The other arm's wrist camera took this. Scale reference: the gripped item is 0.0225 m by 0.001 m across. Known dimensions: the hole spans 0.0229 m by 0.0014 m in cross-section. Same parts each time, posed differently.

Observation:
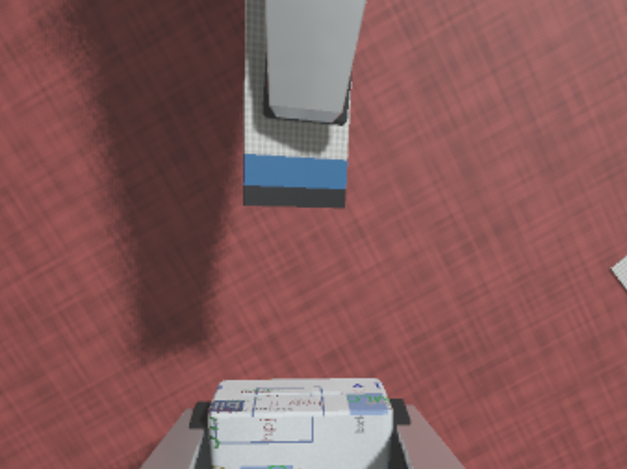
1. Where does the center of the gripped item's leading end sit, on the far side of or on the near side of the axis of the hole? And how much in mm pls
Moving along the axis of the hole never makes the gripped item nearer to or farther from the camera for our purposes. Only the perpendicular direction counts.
5.2 mm to the near side

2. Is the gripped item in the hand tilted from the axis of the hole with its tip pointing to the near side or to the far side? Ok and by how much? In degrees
1 degree to the near side

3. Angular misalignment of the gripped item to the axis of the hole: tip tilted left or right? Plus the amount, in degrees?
3 degrees left

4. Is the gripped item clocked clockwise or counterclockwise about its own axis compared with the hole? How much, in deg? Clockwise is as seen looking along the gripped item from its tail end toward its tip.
22 degrees counterclockwise

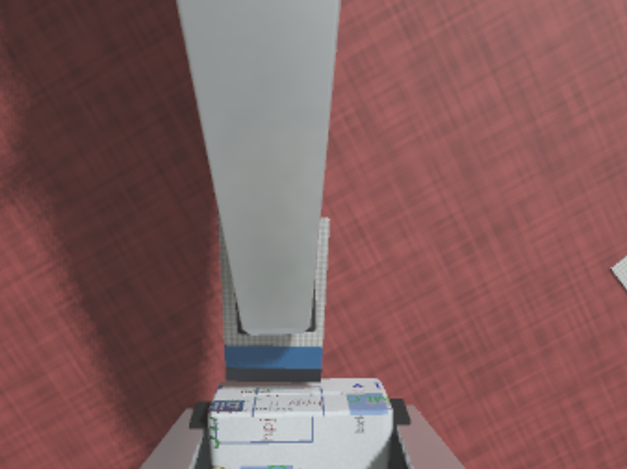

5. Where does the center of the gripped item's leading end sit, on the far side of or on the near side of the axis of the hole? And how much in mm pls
2.1 mm to the far side

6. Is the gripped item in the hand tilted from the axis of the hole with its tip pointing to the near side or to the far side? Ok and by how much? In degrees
16 degrees to the far side

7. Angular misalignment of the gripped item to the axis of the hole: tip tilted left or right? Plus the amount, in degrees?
2 degrees left

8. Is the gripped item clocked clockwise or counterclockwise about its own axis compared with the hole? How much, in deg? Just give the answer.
0 degrees

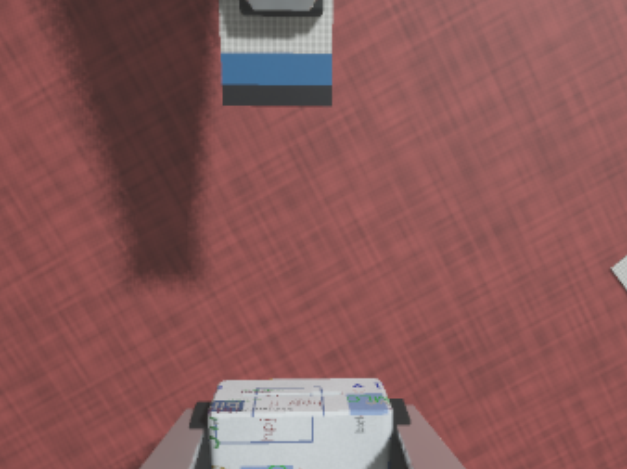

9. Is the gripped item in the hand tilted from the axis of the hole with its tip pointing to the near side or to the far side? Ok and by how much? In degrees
0 degrees

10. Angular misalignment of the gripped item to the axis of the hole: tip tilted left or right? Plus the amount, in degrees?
0 degrees

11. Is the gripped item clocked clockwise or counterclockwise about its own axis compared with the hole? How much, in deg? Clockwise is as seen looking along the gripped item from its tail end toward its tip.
1 degree counterclockwise

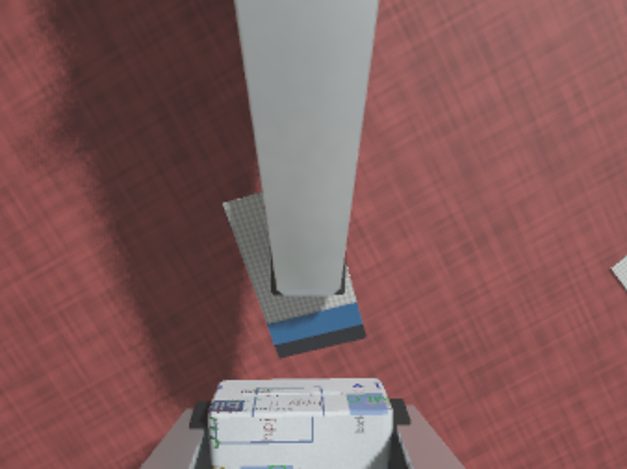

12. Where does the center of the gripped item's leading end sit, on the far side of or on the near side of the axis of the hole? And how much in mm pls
9.1 mm to the far side

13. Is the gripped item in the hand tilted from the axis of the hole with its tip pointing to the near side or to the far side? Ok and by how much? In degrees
11 degrees to the far side

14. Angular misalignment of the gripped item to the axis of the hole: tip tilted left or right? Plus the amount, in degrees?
16 degrees right

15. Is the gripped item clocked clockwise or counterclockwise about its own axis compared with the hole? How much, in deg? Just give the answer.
5 degrees clockwise

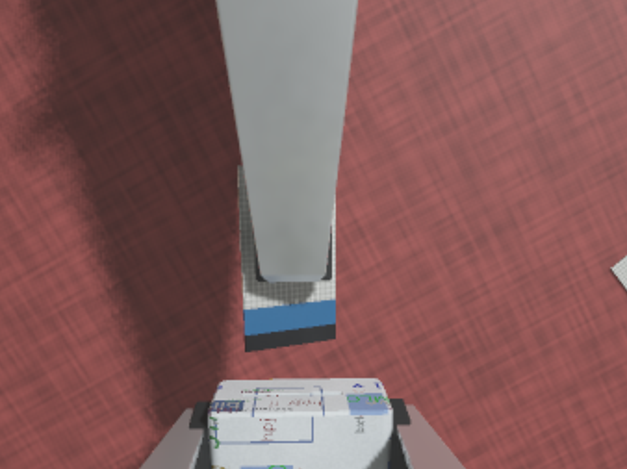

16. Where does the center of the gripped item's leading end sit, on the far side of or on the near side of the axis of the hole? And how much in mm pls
2.1 mm to the far side

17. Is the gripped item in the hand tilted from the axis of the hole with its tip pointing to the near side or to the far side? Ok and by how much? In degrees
2 degrees to the far side

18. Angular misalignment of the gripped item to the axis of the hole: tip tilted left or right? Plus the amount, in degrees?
0 degrees

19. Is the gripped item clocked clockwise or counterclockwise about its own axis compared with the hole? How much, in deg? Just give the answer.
22 degrees counterclockwise

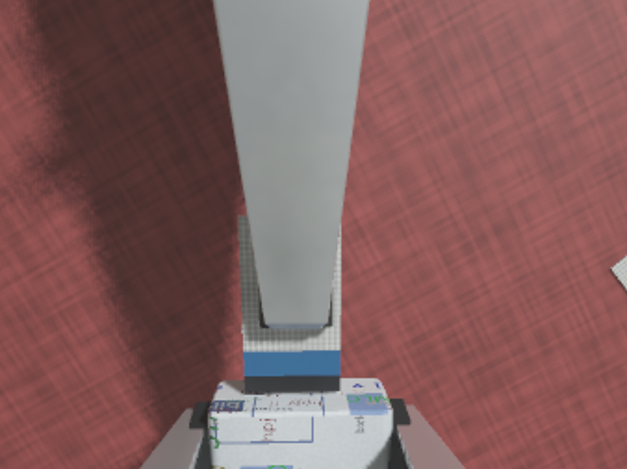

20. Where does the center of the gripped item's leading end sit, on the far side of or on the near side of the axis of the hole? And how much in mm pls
0.0 mm

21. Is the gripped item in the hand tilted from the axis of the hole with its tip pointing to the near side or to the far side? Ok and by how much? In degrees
0 degrees

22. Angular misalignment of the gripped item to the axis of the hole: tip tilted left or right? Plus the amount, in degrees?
0 degrees

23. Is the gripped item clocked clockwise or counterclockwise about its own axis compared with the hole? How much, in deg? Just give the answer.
0 degrees
